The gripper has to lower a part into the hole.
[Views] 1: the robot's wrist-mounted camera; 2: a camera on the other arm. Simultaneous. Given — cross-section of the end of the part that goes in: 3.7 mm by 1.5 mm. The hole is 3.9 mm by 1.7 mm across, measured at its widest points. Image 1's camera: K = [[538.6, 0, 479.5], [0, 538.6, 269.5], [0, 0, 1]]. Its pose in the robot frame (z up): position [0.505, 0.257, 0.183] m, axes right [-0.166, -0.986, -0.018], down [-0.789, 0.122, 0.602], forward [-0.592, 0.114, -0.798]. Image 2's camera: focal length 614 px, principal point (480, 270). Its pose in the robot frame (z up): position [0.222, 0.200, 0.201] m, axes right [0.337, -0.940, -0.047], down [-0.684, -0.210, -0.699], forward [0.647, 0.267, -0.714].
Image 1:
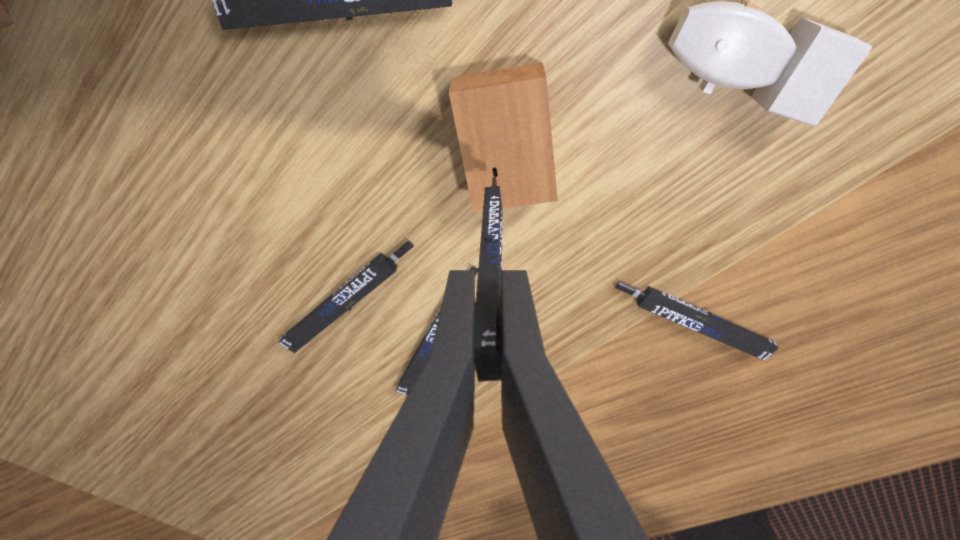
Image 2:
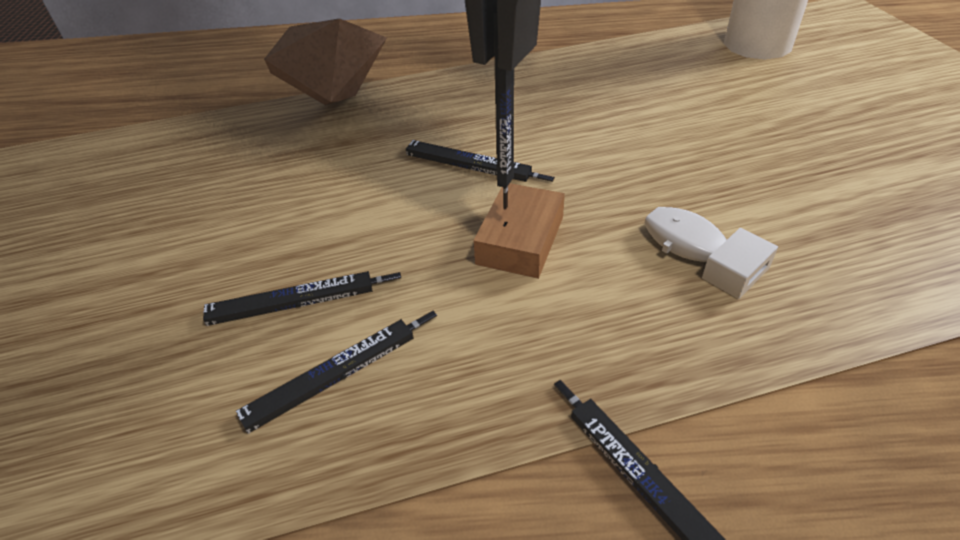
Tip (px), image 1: (494, 181)
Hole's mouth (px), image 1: (495, 172)
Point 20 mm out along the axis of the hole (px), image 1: (495, 201)
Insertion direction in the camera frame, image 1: [0.02, -0.60, 0.80]
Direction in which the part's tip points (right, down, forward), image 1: [0.04, -0.55, 0.84]
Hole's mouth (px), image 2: (505, 224)
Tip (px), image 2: (505, 207)
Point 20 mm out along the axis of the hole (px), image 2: (504, 189)
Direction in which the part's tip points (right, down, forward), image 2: [0.03, 0.75, 0.66]
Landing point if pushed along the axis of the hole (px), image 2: (506, 222)
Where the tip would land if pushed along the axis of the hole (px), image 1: (494, 169)
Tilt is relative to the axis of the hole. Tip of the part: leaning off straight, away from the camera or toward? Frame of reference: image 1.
Away
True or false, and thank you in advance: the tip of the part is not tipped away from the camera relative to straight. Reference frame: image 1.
False
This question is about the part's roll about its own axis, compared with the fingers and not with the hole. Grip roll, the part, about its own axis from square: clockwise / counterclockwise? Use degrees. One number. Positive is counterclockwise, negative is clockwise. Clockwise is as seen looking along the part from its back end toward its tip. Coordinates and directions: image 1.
6.7
